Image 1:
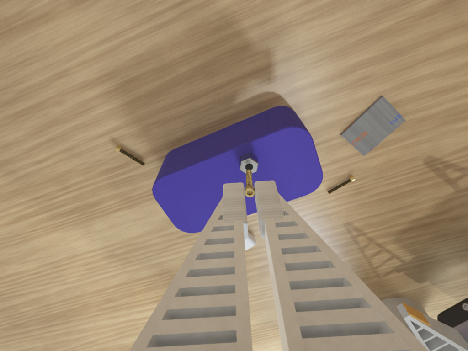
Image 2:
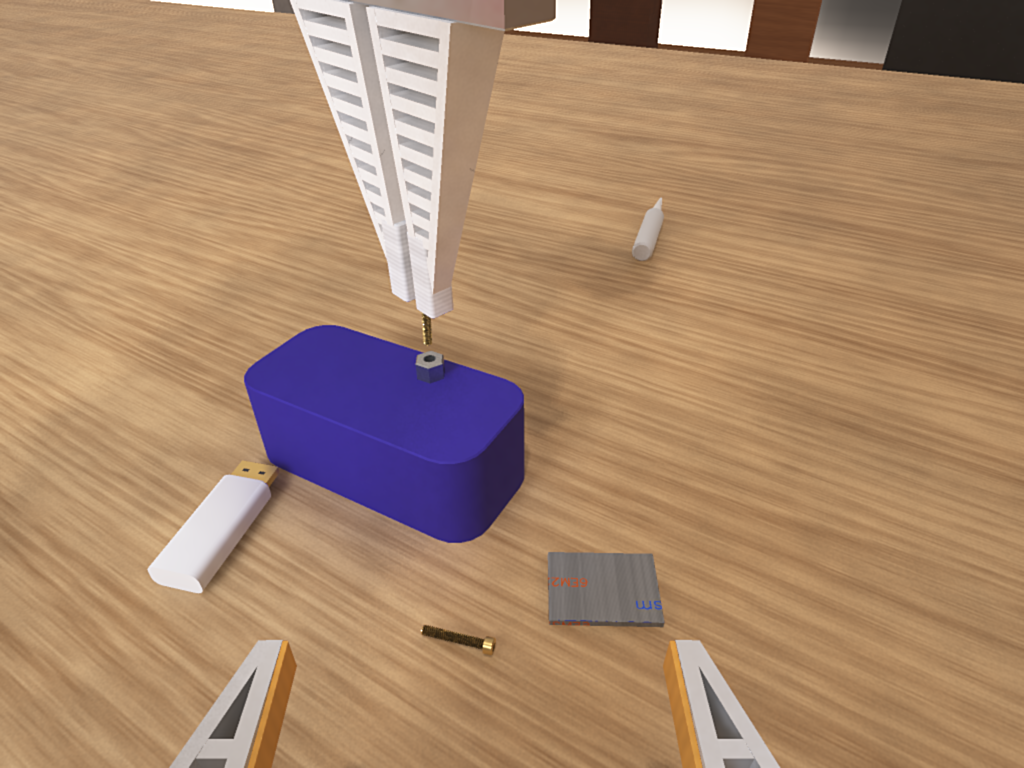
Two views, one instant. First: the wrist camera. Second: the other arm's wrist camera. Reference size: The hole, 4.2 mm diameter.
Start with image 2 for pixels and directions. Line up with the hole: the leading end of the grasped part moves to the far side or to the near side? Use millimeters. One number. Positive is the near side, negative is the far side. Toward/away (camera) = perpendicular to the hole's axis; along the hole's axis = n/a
0.7
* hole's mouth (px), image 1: [249, 167]
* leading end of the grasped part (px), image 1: [248, 172]
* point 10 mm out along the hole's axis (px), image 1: [250, 177]
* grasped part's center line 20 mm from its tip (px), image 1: [249, 192]
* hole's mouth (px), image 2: [429, 358]
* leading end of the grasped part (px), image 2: [427, 343]
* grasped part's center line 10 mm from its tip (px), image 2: [426, 316]
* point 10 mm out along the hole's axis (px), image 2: [426, 333]
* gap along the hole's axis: 5.5 mm
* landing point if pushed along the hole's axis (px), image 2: [429, 357]
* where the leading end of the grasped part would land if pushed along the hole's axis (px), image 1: [248, 166]
